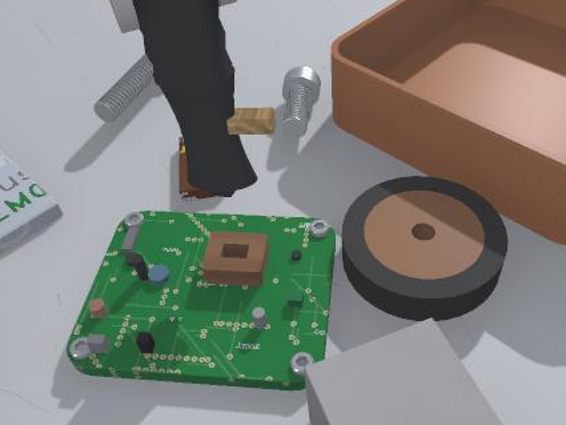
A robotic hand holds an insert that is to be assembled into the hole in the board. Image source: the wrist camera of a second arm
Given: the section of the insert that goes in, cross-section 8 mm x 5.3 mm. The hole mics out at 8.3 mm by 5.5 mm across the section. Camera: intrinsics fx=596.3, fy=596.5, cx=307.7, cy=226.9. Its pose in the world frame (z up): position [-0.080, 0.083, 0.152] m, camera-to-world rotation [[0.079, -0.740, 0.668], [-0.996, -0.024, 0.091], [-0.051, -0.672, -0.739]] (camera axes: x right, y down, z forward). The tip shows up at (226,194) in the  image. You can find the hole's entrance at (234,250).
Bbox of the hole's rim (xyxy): [220, 243, 249, 258]

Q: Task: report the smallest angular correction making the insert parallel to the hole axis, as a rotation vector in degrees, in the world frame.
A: [2, 0, 0]
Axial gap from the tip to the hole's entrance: 0.015 m

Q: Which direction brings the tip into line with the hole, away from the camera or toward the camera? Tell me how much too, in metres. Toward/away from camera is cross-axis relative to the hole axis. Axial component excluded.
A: Toward, 0.010 m

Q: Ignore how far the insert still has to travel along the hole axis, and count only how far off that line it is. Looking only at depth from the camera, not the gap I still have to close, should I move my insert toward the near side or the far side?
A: Toward the near side.

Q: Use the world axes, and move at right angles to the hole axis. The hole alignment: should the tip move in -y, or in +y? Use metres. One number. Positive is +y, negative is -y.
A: -0.002

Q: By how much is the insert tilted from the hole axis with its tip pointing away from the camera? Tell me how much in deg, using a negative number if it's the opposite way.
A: -1

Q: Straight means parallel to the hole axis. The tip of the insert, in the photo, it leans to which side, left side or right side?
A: right

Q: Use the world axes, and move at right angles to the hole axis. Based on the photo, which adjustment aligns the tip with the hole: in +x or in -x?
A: -x
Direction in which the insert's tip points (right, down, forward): [0.09, 0.68, 0.73]
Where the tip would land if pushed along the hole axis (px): (233,227)
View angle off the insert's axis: 48 degrees
